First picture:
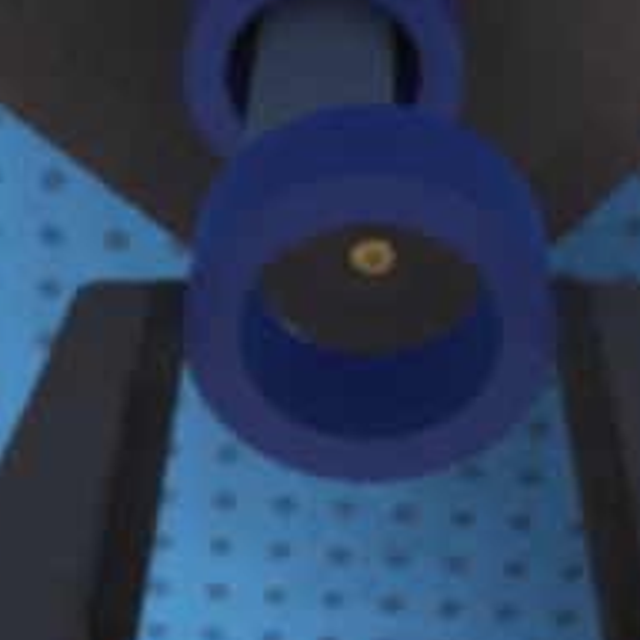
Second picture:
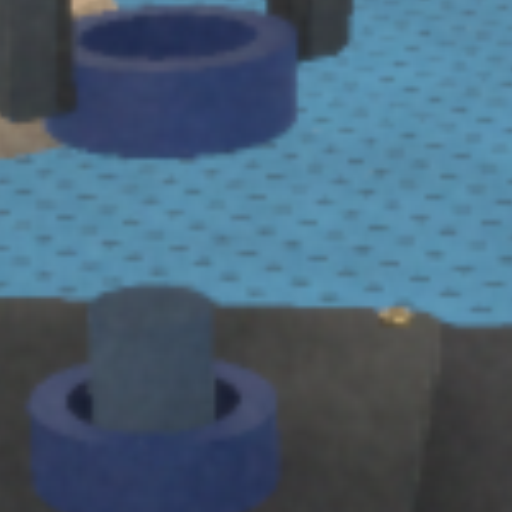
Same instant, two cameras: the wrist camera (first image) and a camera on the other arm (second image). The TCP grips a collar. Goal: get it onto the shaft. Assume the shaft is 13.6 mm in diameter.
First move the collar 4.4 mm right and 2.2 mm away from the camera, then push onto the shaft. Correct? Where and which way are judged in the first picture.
Not yet. That move goes the wrong way. Move the collar 4.4 mm left and 2.2 mm away from the camera. Then push it straight on.
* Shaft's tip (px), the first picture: (320, 139)
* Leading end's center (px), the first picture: (370, 253)
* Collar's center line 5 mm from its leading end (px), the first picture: (370, 294)
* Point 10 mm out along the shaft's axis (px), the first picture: (316, 203)
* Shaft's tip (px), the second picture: (149, 305)
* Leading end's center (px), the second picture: (169, 122)
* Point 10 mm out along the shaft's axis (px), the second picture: (147, 219)
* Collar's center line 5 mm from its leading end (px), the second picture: (168, 78)
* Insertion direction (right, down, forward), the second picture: [0.07, 0.94, 0.32]
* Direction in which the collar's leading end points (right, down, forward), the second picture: [0.07, 0.94, 0.32]
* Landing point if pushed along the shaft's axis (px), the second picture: (173, 291)
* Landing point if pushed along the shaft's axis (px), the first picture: (370, 119)
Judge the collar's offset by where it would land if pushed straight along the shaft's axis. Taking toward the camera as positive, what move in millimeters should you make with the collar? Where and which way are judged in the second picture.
4.2 mm
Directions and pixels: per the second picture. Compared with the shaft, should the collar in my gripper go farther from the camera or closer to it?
It should go closer to the camera.
